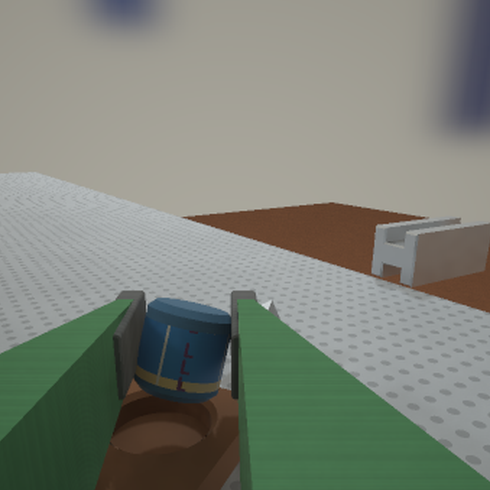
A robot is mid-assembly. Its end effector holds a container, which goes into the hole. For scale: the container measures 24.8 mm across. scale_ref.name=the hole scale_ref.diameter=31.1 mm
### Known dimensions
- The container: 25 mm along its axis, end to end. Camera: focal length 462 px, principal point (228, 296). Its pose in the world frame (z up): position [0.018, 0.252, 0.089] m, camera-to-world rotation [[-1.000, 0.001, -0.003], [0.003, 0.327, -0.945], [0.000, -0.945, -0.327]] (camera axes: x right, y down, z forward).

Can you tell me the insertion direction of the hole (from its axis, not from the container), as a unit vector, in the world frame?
[0.00, 0.00, -1.00]

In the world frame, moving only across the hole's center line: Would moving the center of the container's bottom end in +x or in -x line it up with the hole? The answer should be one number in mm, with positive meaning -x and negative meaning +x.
-5

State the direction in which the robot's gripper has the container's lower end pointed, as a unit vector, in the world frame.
[0.22, 0.24, -0.94]

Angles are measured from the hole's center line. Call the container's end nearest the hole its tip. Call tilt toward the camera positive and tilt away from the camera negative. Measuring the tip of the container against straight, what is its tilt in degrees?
+12°

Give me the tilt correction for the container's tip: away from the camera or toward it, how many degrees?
Away from the camera, 12°

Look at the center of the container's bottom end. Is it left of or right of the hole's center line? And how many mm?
5 mm right

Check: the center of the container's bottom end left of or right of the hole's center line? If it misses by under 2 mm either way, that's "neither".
Right

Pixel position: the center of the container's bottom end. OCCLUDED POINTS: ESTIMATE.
(174, 389)

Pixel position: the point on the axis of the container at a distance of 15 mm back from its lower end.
(185, 339)

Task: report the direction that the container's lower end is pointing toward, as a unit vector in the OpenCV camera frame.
[-0.22, 0.97, 0.08]

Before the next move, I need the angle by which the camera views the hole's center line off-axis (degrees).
57

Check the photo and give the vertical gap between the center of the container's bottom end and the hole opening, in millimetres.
10

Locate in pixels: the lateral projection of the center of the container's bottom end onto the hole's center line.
(157, 388)

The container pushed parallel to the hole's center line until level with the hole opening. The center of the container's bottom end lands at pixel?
(175, 418)
